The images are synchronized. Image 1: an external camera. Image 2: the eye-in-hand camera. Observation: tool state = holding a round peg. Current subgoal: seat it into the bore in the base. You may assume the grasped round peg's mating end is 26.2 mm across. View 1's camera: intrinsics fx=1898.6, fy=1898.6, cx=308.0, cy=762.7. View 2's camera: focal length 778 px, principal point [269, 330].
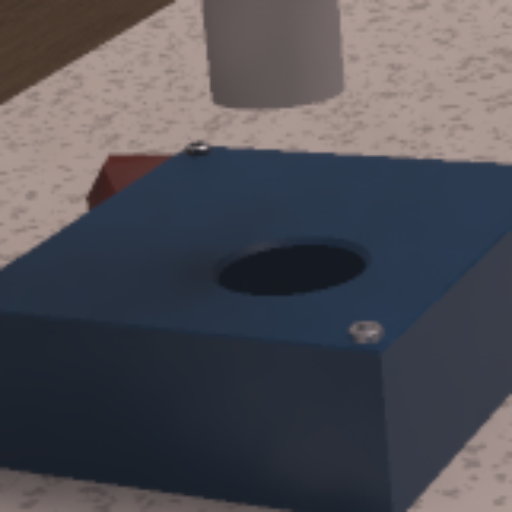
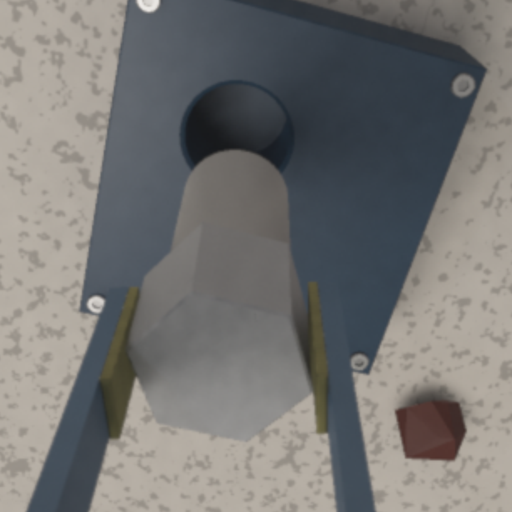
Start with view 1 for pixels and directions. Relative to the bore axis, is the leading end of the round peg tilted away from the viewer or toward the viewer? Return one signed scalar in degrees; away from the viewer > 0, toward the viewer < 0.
-3
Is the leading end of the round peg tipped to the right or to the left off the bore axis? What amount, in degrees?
left, 1°
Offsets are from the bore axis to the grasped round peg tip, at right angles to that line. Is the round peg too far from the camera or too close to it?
Too far from the camera, by 6 mm.
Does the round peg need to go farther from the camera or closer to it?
Closer to the camera, by 6 mm.
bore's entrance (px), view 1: [291, 265]
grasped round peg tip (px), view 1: [278, 93]
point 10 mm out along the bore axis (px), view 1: [286, 216]
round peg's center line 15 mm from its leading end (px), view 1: [271, 12]
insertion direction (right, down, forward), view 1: [0.09, 0.82, 0.57]
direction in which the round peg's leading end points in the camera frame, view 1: [0.08, 0.85, 0.52]
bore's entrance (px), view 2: [237, 138]
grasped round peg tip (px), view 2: [236, 199]
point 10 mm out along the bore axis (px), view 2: [235, 149]
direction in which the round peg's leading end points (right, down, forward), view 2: [0.00, -0.55, 0.83]
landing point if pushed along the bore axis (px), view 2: [240, 160]
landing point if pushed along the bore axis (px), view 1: [294, 254]
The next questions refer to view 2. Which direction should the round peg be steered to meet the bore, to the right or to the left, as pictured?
It should be steered to the left.
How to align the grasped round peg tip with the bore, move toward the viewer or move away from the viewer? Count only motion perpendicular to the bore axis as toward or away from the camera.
toward
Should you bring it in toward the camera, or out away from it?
In toward the camera
